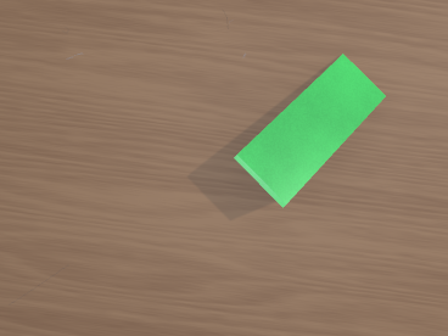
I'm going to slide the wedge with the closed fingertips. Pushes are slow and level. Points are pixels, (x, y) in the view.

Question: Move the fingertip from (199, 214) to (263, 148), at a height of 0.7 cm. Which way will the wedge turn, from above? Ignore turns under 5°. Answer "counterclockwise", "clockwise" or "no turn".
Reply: clockwise
